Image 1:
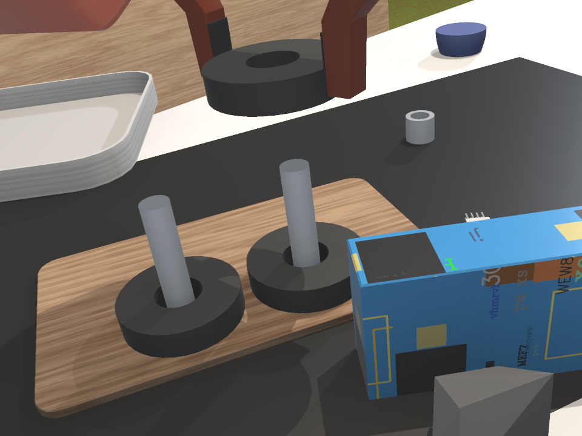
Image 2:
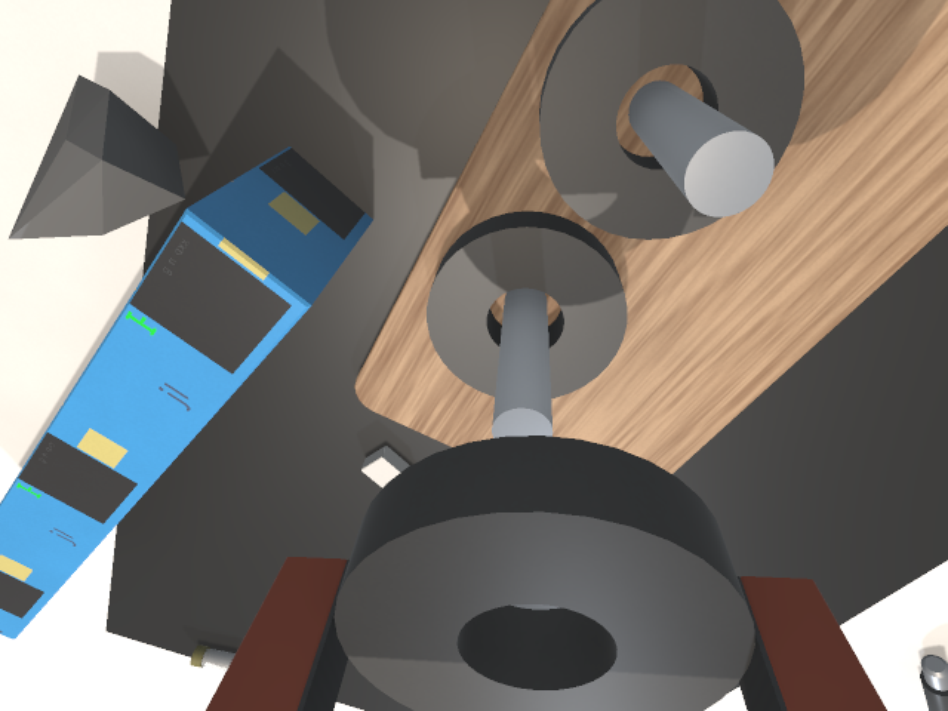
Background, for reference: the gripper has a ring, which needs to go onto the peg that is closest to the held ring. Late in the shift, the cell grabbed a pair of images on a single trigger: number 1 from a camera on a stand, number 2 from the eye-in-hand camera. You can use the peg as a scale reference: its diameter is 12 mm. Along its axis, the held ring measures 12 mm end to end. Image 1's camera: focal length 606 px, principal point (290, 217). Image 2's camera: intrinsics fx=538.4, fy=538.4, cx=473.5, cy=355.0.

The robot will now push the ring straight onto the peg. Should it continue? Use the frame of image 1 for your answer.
Yes. It's lined up and straight, so push it straight on.
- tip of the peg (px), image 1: (294, 165)
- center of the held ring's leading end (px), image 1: (276, 90)
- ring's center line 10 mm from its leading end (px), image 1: (273, 64)
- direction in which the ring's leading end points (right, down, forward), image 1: [0.12, 0.85, 0.51]
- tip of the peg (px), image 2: (522, 431)
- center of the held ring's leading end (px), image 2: (535, 569)
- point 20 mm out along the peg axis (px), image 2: (520, 512)
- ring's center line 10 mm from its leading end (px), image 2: (535, 636)
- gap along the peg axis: 31.5 mm
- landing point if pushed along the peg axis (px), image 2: (535, 427)
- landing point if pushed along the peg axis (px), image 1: (287, 165)
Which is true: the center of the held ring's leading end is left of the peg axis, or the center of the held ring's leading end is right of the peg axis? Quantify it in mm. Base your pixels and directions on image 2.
2.5 mm right
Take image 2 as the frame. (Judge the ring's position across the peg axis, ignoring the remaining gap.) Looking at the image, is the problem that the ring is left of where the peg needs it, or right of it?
It's right of it.
